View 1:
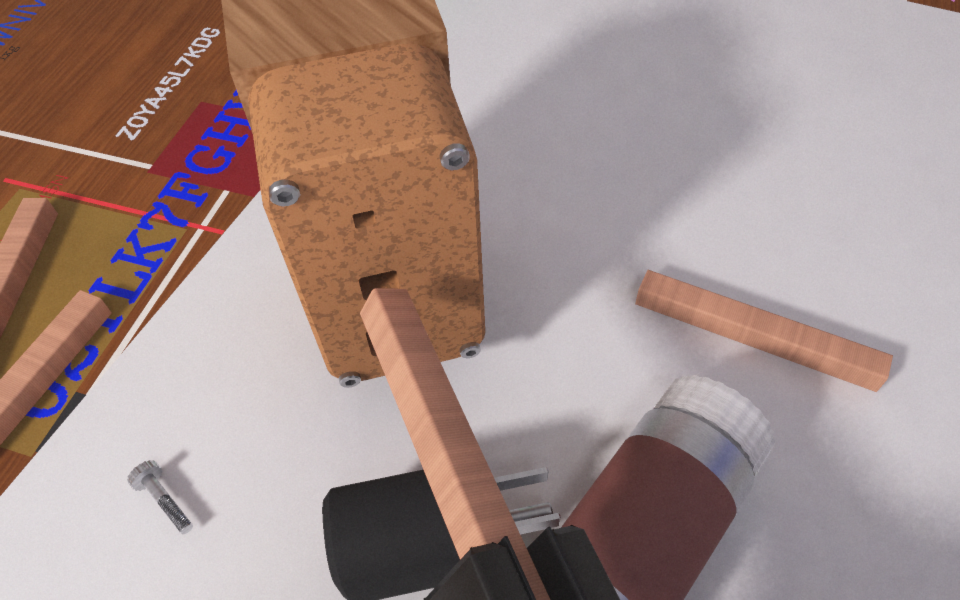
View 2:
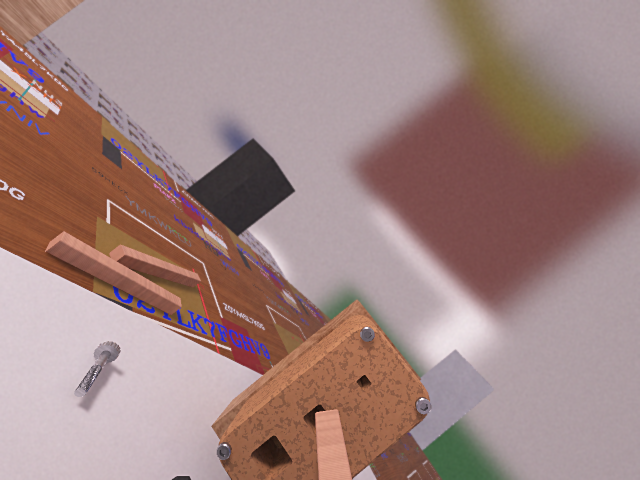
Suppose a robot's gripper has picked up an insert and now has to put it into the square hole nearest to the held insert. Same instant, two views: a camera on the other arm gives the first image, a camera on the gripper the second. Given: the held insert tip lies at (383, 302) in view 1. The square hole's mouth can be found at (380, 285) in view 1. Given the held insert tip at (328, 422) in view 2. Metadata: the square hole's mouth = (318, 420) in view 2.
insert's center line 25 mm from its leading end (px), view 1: (419, 384)
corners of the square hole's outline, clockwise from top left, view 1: (357, 278), (396, 269), (401, 292), (364, 301)
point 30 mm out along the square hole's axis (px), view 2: (313, 466)
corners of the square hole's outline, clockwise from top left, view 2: (302, 417), (319, 403), (334, 422), (316, 437)
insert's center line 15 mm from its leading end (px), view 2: (331, 449)
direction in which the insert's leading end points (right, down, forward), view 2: [-0.03, 0.04, 1.00]
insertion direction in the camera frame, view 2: [0.07, 0.14, 0.99]
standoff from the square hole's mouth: 9.5 mm
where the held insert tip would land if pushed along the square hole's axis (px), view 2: (328, 411)
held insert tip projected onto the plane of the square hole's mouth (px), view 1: (376, 272)
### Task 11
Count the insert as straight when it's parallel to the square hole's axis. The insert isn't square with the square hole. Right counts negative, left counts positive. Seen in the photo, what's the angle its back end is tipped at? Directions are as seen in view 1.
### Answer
-8.2°
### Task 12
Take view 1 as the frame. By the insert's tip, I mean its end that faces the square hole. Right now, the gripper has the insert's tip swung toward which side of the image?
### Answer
Left
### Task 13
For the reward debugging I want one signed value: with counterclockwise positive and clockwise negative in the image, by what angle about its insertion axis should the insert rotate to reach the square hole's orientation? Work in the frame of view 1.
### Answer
31.2°
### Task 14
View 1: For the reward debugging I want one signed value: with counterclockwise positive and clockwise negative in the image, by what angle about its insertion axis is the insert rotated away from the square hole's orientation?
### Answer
-31.2°
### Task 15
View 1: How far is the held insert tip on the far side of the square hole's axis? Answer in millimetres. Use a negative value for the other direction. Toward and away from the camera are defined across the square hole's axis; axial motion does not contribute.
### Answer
-5.8
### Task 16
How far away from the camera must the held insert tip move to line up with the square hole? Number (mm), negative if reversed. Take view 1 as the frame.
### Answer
5.8
